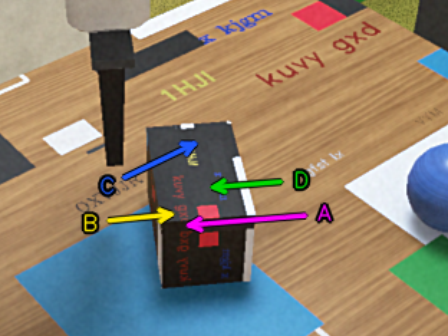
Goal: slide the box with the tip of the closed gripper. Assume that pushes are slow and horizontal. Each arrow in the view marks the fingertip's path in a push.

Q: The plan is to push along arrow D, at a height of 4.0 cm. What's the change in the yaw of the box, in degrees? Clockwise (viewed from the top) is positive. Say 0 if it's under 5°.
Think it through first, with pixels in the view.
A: The push goes from (280, 181) to (213, 187).
In the view, it goes mostly left.
The center of mass is at (197, 202). Projected to the push's height, it's at (197, 187).
The push's line passes through the center of mass.
Pushing left, through the center of mass, slides it with almost no turn.
Answer: 0
